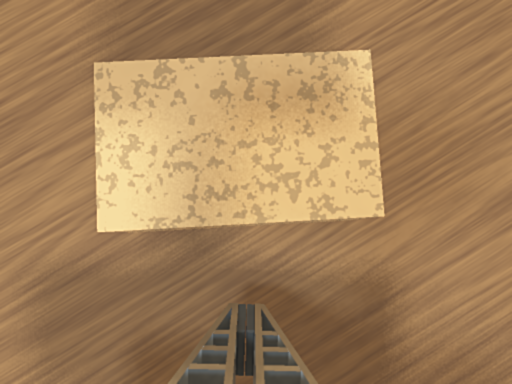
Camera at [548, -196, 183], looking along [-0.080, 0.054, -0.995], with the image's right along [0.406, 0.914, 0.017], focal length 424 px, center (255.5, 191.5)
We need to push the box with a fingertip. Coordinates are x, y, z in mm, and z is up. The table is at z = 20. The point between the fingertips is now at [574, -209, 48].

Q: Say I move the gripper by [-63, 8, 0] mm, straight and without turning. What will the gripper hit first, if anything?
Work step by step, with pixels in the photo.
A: Path of the gripper's tip: [245, 324] to [189, 133]
Height above the table: 28 mm to 28 mm
After 25 mm, a finger hits the box at [206, 225].
Answer: The box
